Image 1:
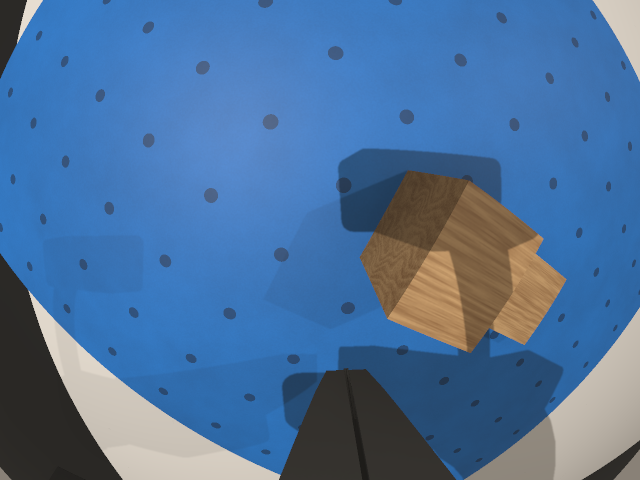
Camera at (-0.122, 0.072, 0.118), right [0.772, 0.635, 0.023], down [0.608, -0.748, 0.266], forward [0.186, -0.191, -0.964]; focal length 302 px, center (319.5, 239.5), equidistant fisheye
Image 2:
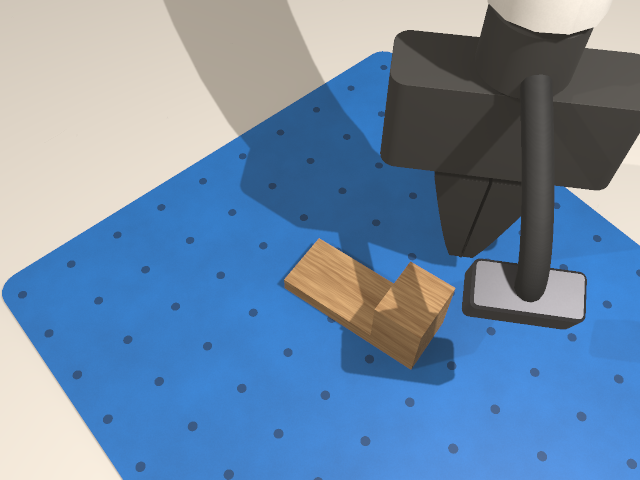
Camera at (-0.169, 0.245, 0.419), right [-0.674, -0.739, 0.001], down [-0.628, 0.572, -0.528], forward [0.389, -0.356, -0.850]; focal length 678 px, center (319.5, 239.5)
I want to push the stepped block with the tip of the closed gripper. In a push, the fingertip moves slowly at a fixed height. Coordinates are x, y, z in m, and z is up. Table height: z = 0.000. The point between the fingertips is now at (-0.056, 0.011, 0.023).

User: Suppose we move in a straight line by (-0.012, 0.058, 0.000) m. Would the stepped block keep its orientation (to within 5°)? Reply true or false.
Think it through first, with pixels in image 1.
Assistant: The push goes from (344, 383) to (427, 265).
In image 1, it goes mostly up.
The center of mass is at (466, 264). Projected to the push's height, it's at (471, 268).
The push's line passes left of the center of mass.
Pushing up, left of the center of mass, turns it clockwise.
Answer: false
